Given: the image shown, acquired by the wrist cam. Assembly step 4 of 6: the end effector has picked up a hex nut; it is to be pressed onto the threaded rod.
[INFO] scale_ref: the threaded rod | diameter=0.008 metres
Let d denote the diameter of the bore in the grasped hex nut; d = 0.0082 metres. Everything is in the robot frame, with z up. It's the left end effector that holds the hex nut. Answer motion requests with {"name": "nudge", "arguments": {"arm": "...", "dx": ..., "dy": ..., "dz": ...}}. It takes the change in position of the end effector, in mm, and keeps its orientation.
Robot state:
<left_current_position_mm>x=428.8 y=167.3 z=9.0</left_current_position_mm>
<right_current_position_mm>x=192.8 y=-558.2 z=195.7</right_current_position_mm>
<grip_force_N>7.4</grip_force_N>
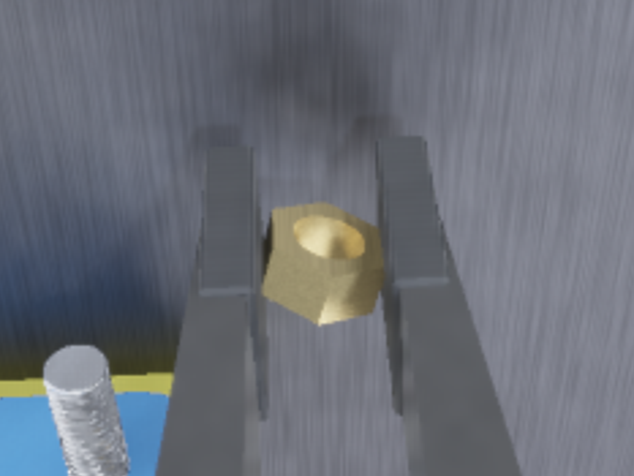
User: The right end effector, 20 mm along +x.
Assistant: {"name": "nudge", "arguments": {"arm": "right", "dx": 20.0, "dy": 0.0, "dz": 0.0}}
